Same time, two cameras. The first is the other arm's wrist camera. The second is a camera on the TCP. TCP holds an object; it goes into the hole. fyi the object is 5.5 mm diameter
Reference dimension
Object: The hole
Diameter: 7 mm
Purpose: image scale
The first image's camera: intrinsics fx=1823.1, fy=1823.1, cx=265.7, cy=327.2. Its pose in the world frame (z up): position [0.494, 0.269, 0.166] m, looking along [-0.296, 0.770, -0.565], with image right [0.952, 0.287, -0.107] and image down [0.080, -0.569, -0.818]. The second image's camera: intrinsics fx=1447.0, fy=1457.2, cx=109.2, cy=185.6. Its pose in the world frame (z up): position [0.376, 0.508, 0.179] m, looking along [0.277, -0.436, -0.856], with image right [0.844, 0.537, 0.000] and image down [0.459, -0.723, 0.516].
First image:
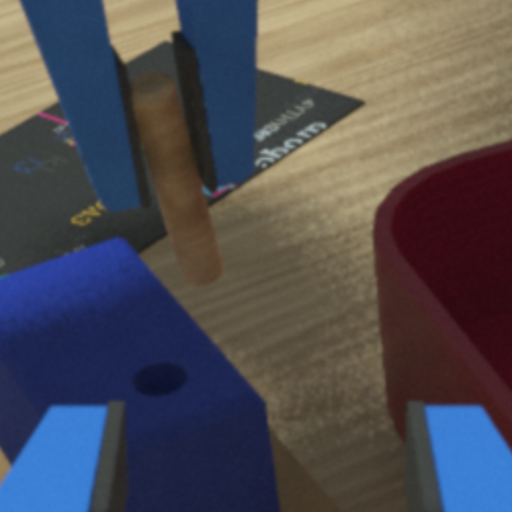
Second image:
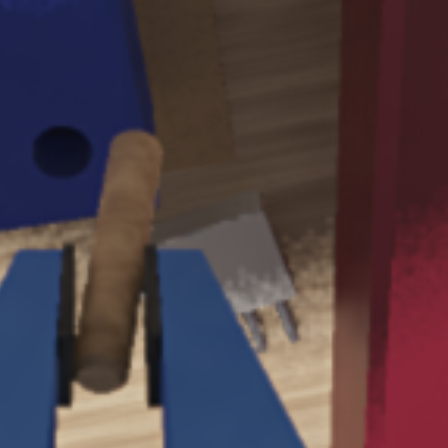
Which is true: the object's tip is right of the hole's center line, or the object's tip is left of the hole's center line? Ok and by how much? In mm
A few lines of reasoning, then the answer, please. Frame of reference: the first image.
Tip at [203, 274], hole at [159, 379]
Gap along the axis ≈ 9.5 mm
Pushed straight in, it lands at [212, 336]
Its miss has a component of 59.2 px right
Scale that way ≈ 7.95 px/mm
Offset = 59.2 / 7.95 = 7.4 mm
=> Right, 7.4 mm

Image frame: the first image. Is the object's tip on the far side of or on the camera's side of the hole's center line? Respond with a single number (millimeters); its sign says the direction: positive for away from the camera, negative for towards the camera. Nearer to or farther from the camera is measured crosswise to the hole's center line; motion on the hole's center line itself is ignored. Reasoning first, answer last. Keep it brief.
The first image: tip at [203, 274], hole at [159, 379]
The second image: tip at [137, 145], hole at [62, 152]
Let g be the gap along the axis, d the offset away from the first image's camera, and s the offset to the right in the first image
s ≈ 7.4 mm
In the first image it looks 12.0 mm out along the axis: 0.81 g + 0.58 d - 0.01 s = 12.0
In the second image it looks -1.2 mm out along the axis: 0.5 g - 0.86 d + 0.07 s = -1.2
Solving: g = 9.5 mm, d = 7.5 mm
=> 7.5

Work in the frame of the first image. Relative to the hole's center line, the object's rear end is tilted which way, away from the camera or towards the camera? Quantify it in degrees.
Towards, 14°

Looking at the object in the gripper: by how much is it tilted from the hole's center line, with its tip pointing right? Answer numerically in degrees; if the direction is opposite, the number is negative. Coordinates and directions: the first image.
5
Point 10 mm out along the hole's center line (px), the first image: [148, 313]
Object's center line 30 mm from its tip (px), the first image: [152, 95]
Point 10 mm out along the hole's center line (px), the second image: [59, 198]
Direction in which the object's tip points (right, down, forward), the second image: [0.13, -0.69, 0.72]
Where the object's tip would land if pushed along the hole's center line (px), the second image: [135, 103]
